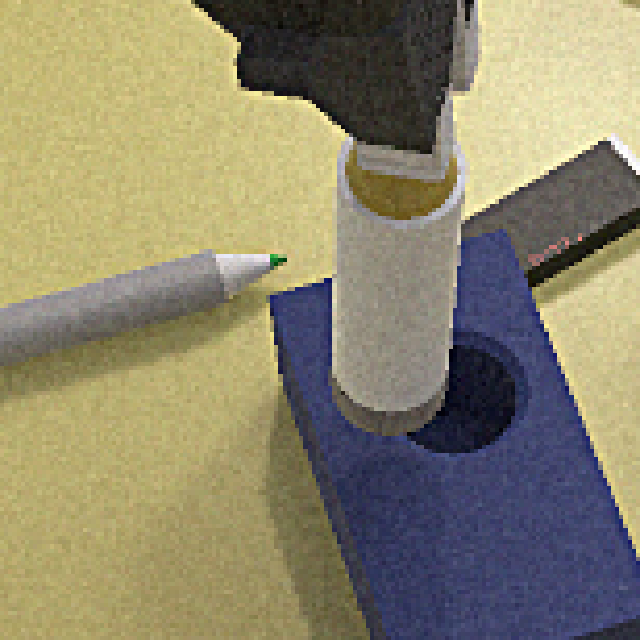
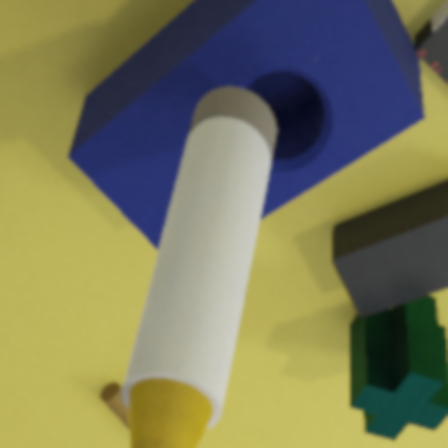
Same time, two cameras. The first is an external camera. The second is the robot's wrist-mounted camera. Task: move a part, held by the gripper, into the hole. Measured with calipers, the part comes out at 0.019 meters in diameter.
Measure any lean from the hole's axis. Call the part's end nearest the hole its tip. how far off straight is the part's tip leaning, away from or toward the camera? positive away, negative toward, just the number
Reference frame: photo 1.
+7°

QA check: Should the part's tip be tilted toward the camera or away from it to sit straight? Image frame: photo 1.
The tip should be tilted 7° toward the camera.

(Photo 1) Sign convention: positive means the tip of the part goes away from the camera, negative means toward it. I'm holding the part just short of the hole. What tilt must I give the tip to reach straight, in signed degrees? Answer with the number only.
-7

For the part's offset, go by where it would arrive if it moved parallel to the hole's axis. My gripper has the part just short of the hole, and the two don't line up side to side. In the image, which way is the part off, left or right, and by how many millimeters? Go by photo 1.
Left, 10.8 mm

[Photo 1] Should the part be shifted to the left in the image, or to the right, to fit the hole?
It should be shifted to the right.

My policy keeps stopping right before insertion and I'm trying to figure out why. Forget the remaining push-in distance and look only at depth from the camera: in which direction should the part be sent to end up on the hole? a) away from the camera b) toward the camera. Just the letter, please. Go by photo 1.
a

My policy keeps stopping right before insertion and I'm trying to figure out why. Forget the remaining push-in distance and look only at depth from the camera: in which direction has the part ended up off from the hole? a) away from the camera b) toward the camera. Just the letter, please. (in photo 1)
b

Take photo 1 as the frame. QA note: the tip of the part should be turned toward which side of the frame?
Right

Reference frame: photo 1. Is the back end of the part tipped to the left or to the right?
right
